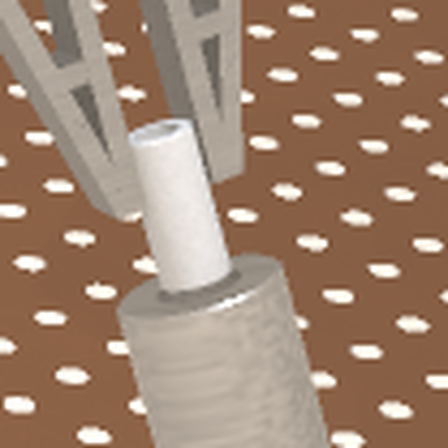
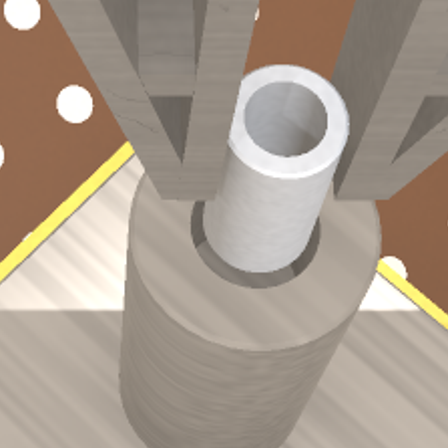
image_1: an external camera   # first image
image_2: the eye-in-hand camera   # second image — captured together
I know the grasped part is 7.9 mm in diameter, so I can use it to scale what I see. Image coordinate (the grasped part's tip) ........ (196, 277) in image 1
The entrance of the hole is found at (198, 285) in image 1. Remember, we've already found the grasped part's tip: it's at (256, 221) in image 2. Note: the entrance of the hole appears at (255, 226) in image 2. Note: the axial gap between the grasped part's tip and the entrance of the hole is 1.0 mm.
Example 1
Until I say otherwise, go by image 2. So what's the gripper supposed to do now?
It's lined up and straight, so push it straight in.
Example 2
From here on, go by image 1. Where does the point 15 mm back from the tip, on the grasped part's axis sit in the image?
(160, 149)
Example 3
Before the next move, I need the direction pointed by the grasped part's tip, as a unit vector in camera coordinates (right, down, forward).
[0.29, 0.88, 0.37]
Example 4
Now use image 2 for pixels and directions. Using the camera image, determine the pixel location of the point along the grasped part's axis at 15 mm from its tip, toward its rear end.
(281, 132)
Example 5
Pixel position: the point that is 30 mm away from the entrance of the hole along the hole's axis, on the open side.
(314, 20)
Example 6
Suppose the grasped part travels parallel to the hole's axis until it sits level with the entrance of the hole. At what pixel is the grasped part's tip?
(255, 226)
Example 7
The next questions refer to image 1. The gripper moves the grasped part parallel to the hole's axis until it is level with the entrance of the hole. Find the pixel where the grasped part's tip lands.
(198, 285)
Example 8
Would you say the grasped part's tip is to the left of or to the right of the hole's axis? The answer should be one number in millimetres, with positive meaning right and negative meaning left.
0.0
